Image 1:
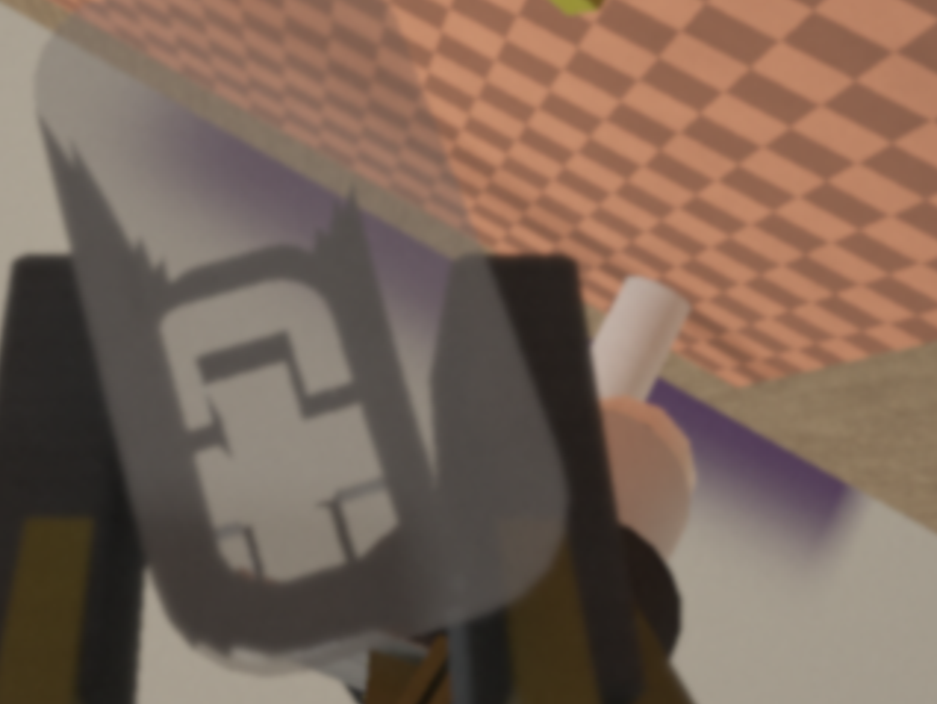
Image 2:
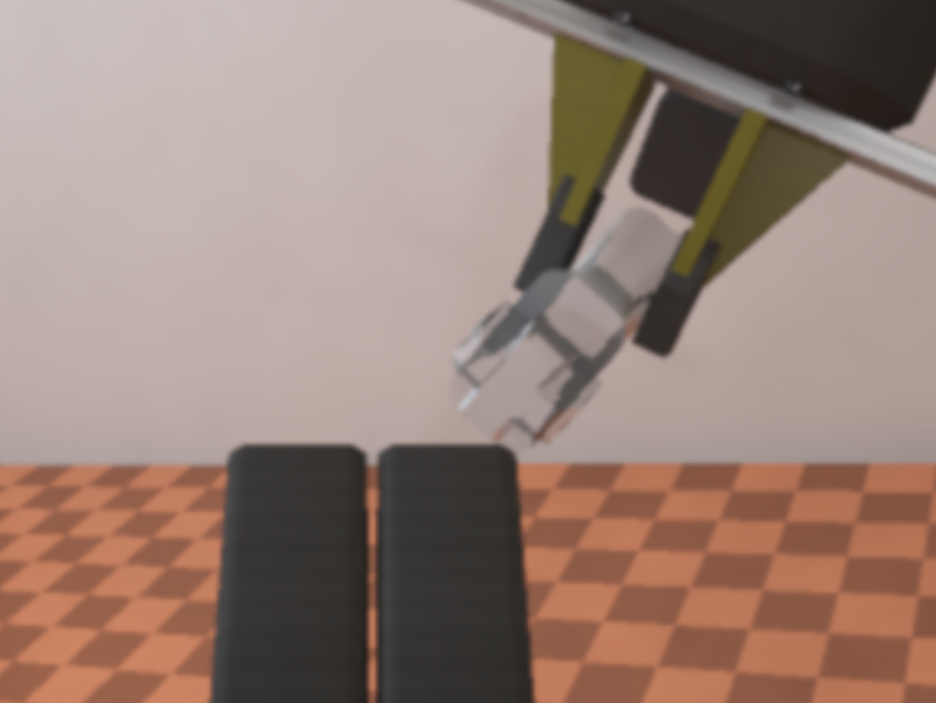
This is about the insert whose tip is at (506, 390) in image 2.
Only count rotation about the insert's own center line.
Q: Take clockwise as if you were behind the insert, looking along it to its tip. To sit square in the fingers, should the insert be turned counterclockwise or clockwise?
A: Clockwise

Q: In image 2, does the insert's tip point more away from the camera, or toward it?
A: Toward

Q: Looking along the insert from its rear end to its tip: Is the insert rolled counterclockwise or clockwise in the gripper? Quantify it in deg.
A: Counterclockwise, 17 degrees
